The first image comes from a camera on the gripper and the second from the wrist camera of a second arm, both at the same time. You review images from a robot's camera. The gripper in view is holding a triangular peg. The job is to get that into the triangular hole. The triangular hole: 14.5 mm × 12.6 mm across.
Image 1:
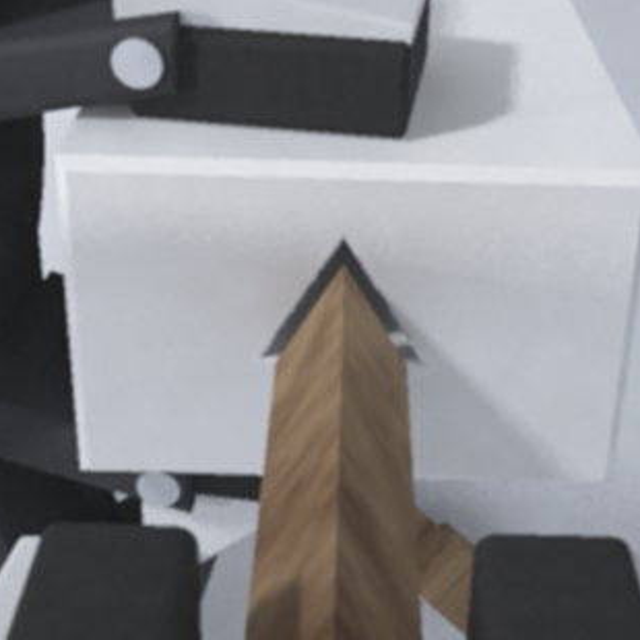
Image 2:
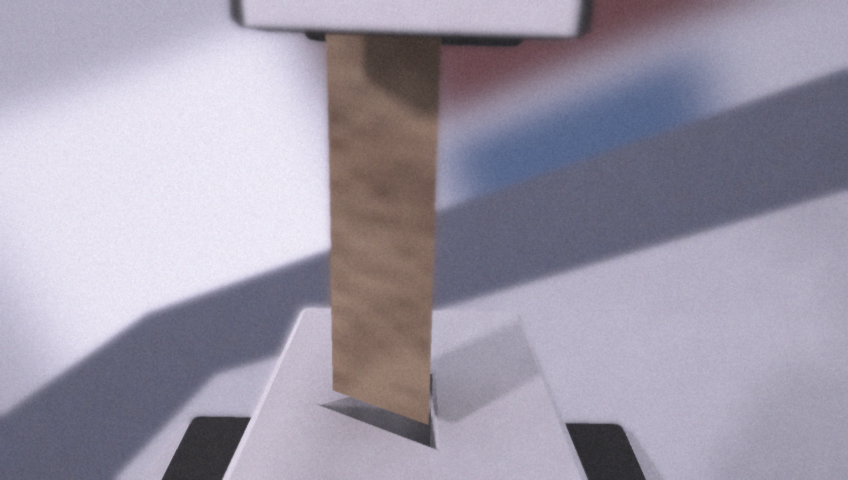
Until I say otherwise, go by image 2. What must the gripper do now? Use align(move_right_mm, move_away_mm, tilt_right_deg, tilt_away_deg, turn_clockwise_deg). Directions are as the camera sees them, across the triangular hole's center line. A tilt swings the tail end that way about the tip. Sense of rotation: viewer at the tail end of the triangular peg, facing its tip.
align(0.0, 0.0, 0, 0, 0)
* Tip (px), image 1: [342, 331]
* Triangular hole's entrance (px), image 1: [342, 321]
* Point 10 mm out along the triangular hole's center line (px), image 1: [340, 388]
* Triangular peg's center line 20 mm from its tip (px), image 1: [338, 482]
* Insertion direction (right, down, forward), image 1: [0.00, -0.41, 0.91]
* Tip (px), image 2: [395, 391]
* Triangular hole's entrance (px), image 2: [395, 404]
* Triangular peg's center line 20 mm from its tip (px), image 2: [398, 212]
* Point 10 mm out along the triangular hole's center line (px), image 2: [397, 320]
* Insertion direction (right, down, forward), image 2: [-0.03, 0.96, 0.29]
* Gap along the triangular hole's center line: 2 mm
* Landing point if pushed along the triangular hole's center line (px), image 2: [395, 404]
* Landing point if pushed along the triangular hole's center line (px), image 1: [342, 321]
